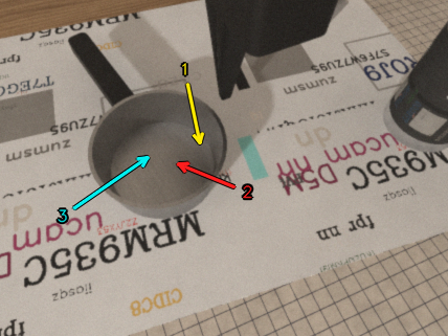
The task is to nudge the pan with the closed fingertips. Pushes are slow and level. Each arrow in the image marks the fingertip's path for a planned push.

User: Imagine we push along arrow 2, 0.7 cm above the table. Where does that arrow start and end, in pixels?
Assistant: From [233, 186] to [178, 164]

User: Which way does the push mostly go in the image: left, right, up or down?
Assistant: left

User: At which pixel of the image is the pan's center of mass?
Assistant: [155, 150]

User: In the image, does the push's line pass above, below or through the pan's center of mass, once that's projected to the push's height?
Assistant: Through it

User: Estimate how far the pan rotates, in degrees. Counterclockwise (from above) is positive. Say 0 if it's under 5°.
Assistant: 0
